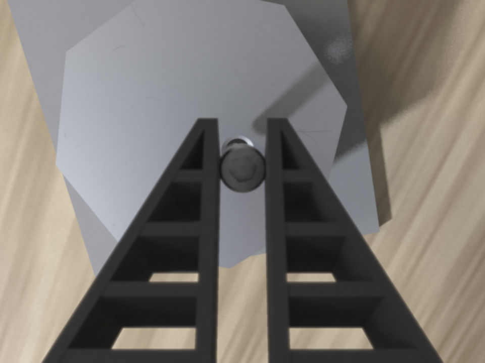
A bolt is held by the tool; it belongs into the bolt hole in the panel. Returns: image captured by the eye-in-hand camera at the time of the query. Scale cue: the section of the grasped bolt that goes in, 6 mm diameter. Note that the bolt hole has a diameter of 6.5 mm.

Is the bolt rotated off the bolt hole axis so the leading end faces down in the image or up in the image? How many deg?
10.3° down
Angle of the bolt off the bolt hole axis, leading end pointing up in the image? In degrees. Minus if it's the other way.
-10.3
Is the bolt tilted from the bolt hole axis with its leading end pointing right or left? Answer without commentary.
Left
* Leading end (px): (235,154)
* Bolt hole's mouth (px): (237,151)
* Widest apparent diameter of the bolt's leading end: 23 px
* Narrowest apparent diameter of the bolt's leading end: 22 px
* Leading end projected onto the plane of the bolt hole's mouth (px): (235,150)
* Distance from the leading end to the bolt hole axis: 0.7 mm
